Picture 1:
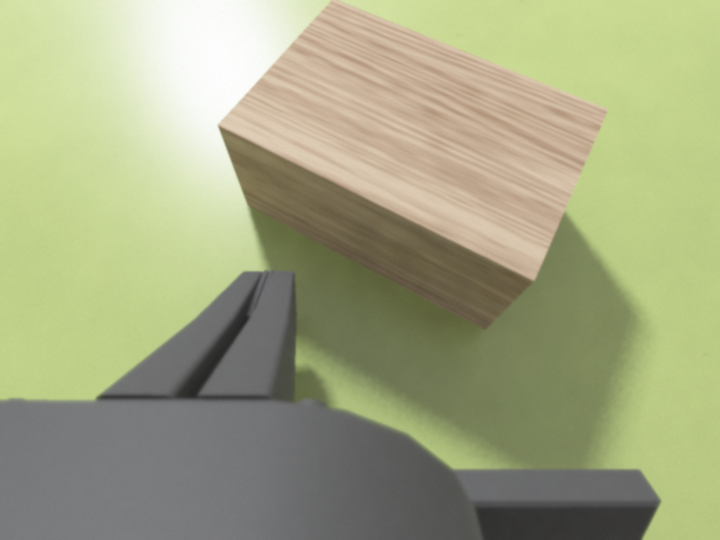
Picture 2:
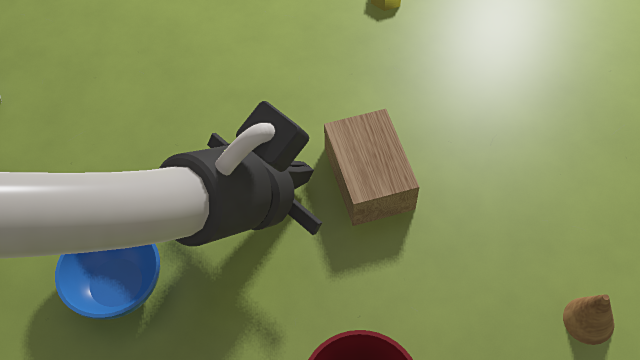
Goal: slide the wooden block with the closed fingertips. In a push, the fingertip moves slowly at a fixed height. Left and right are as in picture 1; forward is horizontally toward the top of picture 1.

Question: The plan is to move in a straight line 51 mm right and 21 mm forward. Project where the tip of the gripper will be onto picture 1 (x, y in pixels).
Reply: (447, 227)

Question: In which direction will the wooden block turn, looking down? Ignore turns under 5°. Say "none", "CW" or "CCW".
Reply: CCW

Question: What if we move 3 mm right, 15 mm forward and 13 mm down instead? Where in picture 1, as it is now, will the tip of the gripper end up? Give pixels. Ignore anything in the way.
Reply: (289, 262)

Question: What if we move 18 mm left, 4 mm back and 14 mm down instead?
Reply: (217, 321)
